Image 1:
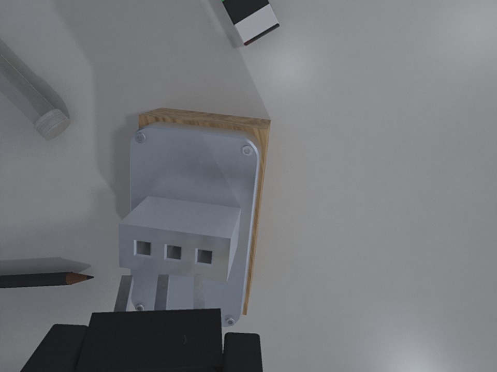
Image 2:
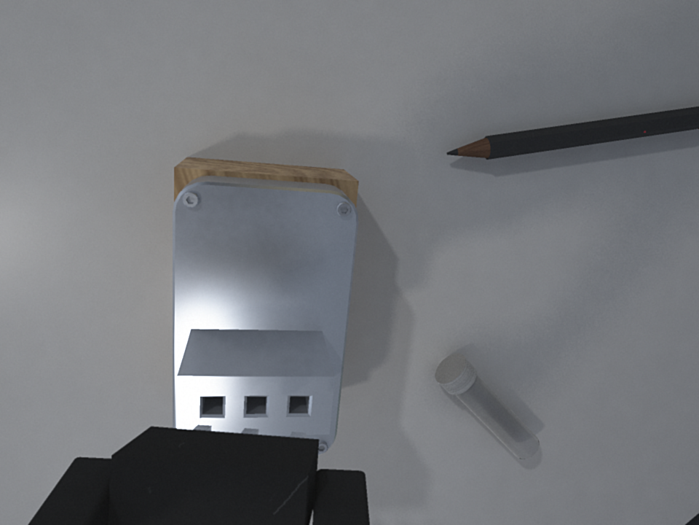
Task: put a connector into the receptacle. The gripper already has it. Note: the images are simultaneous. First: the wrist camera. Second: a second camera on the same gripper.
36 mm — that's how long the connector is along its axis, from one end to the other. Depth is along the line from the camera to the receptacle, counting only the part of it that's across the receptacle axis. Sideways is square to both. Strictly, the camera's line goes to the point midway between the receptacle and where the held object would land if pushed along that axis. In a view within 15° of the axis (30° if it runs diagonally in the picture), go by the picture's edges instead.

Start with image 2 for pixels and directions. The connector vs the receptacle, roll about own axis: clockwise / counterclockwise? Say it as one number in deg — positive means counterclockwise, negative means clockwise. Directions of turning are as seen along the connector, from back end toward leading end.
1
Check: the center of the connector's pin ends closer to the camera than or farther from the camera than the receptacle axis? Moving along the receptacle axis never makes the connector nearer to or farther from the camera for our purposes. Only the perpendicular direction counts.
Closer
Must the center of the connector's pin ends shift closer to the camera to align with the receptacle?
No
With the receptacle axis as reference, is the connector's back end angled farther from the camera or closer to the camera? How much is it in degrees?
17° closer
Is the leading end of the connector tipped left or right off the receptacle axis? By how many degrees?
12° right
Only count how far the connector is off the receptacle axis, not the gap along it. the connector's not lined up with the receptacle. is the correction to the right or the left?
to the right
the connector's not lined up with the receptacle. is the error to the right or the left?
to the left
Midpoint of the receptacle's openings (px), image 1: (173, 253)
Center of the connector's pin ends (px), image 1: (164, 278)
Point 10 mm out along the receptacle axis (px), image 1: (164, 266)
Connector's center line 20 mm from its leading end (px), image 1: (158, 330)
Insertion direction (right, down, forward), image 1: [0.10, -0.31, 0.95]
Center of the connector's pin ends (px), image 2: (251, 435)
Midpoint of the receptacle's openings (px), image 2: (256, 406)
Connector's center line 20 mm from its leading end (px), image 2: (229, 466)
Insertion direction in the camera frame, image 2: [-0.17, -0.29, 0.94]
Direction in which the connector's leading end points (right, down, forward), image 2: [0.04, 0.01, 1.00]
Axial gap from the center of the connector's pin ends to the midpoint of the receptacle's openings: 15.0 mm
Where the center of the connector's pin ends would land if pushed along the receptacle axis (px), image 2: (251, 402)
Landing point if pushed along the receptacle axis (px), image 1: (176, 256)
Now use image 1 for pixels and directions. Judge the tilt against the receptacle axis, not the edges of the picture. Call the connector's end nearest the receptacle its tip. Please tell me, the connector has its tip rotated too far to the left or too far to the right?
Too far to the left.
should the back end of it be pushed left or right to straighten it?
left
